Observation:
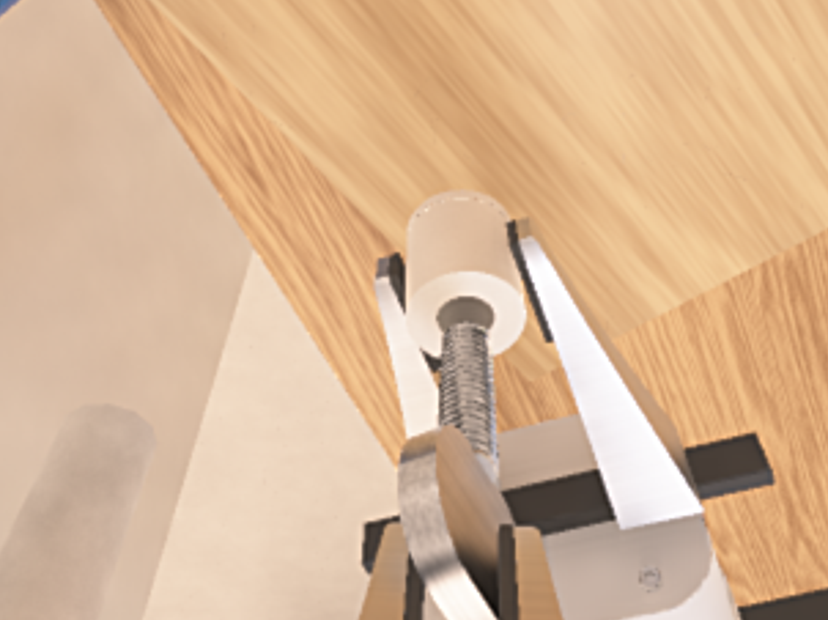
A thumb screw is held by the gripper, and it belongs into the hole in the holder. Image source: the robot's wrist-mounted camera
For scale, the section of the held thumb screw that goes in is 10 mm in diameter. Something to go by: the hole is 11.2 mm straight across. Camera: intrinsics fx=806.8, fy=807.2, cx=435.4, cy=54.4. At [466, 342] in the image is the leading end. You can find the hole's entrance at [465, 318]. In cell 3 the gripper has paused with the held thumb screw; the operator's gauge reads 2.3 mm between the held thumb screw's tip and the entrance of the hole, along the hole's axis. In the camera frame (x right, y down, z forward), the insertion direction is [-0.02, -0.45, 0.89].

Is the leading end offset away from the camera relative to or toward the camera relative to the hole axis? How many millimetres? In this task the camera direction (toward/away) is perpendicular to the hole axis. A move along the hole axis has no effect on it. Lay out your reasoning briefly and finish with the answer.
Leading end at [466, 342], hole at [465, 318]
Gap along the axis ≈ 2.3 mm
Pushed straight in, it lands at [466, 332]
Its miss has a component of 14.6 px away from the camera
Scale that way ≈ 3.89 px/mm
Offset = 14.6 / 3.89 = 3.8 mm
Answer: 3.8 mm away
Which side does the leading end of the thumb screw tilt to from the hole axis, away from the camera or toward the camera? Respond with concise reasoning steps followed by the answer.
If it were straight, the thumb screw would be seen about 46° from end-on
It's seen about 40° from end-on
Its back end leans 46 - 40 = 6° toward the camera, so its leading end points away from the camera
Answer: Away
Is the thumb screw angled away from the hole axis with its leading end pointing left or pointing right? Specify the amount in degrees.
3° right
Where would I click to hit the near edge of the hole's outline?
[464, 296]
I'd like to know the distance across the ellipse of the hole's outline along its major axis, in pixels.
59
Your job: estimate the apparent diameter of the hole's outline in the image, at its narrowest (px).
44
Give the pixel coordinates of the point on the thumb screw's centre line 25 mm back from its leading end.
[466, 448]
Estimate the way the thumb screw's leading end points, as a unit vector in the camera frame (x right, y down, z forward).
[0.04, -0.35, 0.94]
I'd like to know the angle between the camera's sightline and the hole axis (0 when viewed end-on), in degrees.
45
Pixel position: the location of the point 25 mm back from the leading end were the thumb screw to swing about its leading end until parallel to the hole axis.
[474, 460]
